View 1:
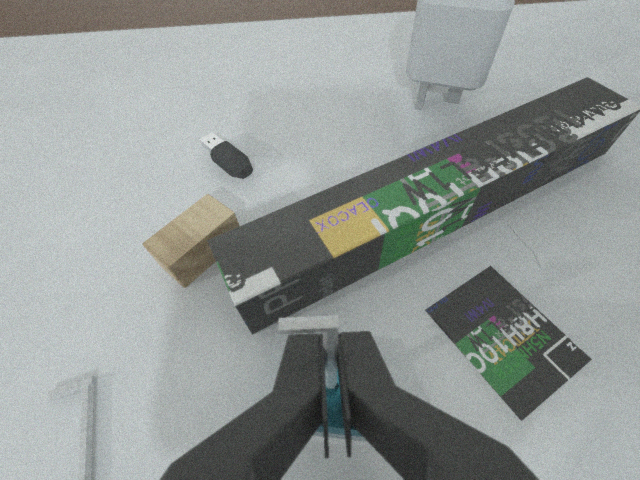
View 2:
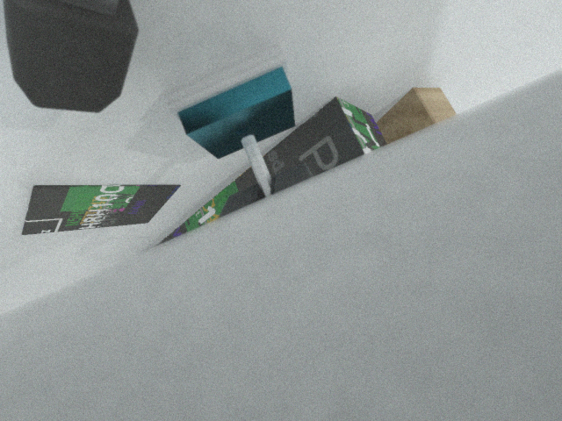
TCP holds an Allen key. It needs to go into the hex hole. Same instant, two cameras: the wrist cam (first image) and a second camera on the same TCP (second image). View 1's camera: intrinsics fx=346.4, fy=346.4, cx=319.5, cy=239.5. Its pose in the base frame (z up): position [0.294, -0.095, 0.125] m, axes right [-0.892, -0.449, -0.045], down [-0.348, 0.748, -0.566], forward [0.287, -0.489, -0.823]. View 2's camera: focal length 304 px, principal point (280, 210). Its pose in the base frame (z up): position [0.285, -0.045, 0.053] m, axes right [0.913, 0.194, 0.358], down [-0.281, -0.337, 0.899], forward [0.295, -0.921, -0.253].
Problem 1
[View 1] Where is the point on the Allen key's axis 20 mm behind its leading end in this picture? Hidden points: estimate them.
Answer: (330, 353)
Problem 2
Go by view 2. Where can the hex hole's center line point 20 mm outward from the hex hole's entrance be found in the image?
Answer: (269, 198)
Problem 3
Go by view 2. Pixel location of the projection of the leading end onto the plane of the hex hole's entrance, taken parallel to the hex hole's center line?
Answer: (243, 129)
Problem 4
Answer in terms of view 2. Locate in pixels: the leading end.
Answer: (247, 137)
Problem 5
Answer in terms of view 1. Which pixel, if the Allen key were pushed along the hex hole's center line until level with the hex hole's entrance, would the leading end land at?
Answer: (330, 386)
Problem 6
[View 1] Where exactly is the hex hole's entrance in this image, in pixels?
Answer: (332, 385)
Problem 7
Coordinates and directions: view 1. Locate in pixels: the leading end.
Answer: (330, 383)
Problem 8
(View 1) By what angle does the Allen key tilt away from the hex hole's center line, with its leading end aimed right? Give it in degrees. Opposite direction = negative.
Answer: 0
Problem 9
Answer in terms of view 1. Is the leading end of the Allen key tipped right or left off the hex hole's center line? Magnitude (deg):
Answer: 0°
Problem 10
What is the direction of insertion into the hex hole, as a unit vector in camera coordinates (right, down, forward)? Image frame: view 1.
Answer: [0.03, 0.70, 0.71]
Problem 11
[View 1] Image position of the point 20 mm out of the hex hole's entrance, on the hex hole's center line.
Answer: (333, 356)
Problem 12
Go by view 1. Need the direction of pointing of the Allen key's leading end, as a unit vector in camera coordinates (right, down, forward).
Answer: [0.03, 0.70, 0.71]
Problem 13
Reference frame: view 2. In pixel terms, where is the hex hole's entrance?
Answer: (241, 131)
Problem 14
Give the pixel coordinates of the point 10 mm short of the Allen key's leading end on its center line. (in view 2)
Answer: (260, 171)
